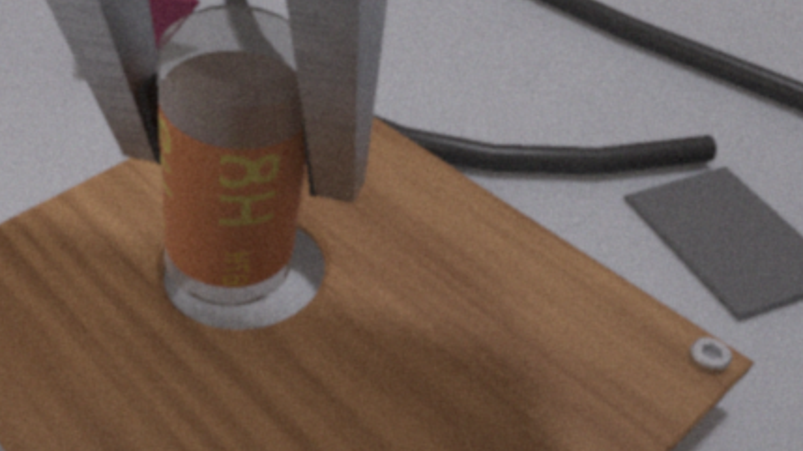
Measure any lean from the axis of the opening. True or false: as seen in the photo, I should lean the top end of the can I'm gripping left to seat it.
True

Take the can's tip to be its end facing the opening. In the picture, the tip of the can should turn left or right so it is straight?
right

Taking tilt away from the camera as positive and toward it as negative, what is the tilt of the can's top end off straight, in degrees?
-4°

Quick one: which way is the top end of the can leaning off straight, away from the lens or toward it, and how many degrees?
Toward the lens, 4°

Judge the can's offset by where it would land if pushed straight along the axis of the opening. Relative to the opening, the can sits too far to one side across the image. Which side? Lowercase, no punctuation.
left

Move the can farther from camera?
Yes

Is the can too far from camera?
No

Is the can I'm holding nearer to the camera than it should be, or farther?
It's nearer than it should be.
